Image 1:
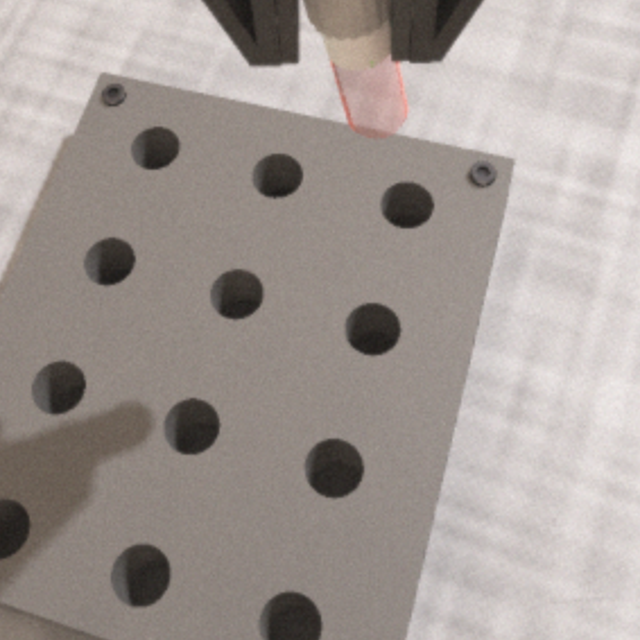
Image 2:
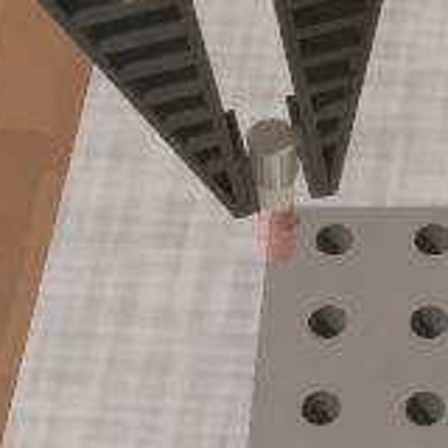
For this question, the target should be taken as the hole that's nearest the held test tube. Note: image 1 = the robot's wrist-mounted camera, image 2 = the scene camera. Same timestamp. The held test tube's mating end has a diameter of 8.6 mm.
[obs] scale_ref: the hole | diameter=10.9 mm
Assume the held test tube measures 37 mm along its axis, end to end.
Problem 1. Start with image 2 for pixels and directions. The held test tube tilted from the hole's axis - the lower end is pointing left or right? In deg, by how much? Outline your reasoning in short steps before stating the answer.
Lower end at (277, 247)
30 mm back along its center line: (273, 158)
If it were straight, that would be at (257, 161)
The difference has a component of 15.5 px right
At about 4.62 px/mm, that's 15.5 / 4.62 = 3.4 mm
Its top leans asin(3.4 / 30) = 7° that way, so its lower end points left
So: Left, 7°

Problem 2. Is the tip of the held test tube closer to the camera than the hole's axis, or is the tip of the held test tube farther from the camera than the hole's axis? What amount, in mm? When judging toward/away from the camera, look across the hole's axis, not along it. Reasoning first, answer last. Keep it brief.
Image 2: lower end at (277, 247), hole at (321, 408)
Image 1: lower end at (377, 114), hole at (372, 329)
Let g be the gap along the axis, d the offset away from image 2's camera, and s the offset to the right in image 2
s ≈ -2.1 mm
In image 2 it looks 37.9 mm out along the axis: 0.55 g + 0.83 d = 37.9
In image 1 it looks 29.5 mm out along the axis: 0.36 g - 0.93 d + 0.05 s = 29.5
Solving: g = 73.8 mm, d = -3.3 mm
So: Closer, 3.3 mm

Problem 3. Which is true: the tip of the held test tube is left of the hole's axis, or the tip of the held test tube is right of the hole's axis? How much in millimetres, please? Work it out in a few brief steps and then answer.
Lower end at (277, 247), hole at (321, 408)
Gap along the axis ≈ 73.6 mm
Pushed straight in, it lands at (315, 419)
Its miss has a component of 7.8 px left
Scale that way ≈ 3.76 px/mm
Offset = 7.8 / 3.76 = 2.1 mm
So: Left, 2.1 mm
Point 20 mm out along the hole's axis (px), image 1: (370, 288)
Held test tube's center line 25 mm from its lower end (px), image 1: (351, 8)
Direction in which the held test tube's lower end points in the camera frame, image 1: [0.24, 0.50, 0.83]
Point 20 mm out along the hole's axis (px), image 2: (311, 365)
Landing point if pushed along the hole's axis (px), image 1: (383, 313)

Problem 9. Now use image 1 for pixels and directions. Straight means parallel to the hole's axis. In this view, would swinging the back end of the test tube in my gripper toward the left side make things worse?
Yes

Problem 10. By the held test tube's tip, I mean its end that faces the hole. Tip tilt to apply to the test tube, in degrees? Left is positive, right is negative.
+6°
